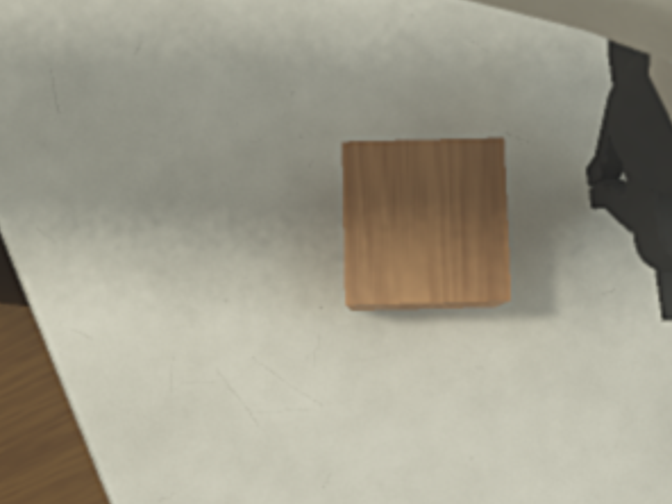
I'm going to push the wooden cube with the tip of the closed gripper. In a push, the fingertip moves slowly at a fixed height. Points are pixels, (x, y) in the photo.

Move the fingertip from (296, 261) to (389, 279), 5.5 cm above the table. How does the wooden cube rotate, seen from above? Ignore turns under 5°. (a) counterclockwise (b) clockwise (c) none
a
